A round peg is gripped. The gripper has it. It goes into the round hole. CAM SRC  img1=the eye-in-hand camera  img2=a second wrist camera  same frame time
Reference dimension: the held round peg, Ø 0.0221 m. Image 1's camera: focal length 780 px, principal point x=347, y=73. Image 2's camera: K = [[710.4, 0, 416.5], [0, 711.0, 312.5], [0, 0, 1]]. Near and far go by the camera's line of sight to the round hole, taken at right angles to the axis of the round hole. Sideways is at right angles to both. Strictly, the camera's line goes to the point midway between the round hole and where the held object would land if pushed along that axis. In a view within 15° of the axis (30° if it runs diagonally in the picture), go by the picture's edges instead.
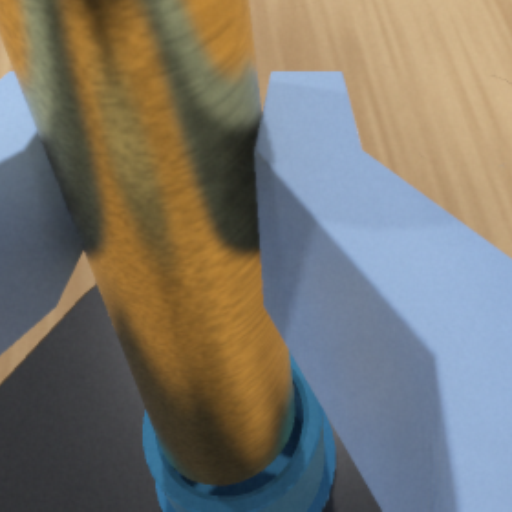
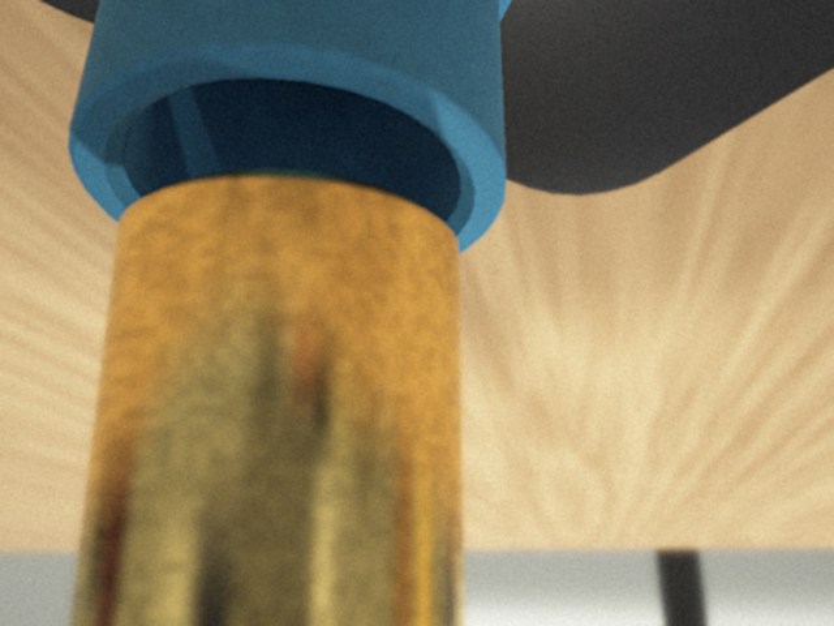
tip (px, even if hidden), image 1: x=227, y=415
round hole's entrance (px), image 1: x=232, y=417
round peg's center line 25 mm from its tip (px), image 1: x=207, y=333
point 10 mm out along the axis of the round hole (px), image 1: x=225, y=395
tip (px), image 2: x=295, y=237
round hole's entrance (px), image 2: x=295, y=200
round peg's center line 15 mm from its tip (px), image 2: x=284, y=464
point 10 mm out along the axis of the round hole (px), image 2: x=284, y=333
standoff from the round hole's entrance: 3.4 mm
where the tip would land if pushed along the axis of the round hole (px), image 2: x=299, y=194
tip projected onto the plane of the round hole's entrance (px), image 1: x=229, y=422

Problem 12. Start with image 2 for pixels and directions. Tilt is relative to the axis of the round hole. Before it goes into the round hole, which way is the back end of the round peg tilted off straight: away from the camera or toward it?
The back end is tilted 6° away from the camera.

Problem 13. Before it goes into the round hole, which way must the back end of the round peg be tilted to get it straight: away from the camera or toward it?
The back end must be tilted 6° toward the camera.

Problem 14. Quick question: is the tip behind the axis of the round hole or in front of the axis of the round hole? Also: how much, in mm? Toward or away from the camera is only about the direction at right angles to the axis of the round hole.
in front, 1.0 mm

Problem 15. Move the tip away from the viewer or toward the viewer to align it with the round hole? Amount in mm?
away, 1.0 mm

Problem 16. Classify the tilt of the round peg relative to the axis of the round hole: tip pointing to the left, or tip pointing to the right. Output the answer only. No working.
left

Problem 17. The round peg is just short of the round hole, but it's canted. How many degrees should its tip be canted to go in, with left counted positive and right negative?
-2°

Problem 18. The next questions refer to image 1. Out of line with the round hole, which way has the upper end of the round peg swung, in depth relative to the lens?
Away from the lens

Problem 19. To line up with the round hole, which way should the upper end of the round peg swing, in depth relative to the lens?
Toward the lens
